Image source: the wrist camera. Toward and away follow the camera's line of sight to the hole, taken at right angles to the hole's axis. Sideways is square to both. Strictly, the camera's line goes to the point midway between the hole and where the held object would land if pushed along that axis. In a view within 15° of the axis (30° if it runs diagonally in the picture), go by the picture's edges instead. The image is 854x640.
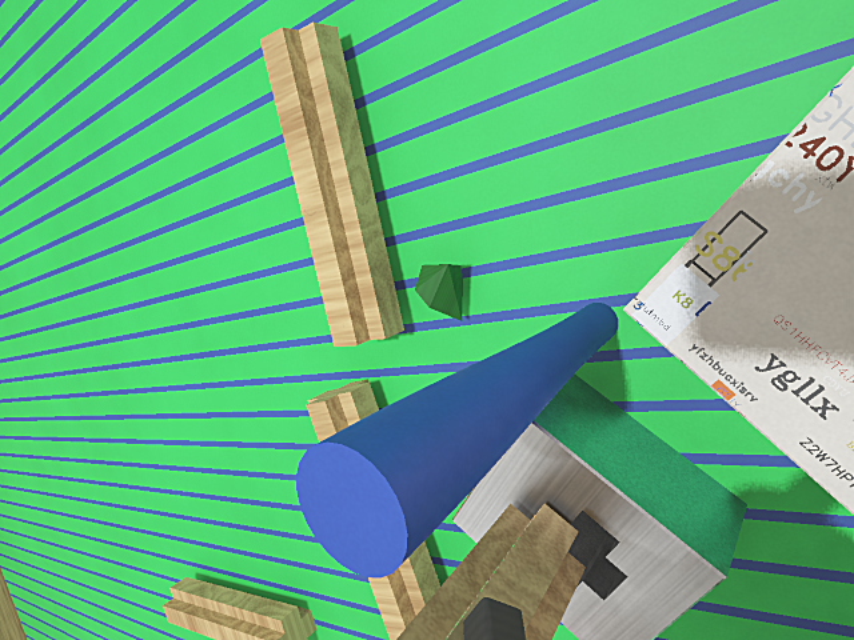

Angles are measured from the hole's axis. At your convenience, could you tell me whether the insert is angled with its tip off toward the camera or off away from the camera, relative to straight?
Away
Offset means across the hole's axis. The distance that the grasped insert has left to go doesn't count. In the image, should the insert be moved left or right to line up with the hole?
Right
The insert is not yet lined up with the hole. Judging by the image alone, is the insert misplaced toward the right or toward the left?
Toward the left
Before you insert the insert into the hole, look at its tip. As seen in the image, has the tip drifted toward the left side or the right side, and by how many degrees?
The left side, 3 degrees
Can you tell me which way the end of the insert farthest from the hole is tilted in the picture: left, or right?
Right
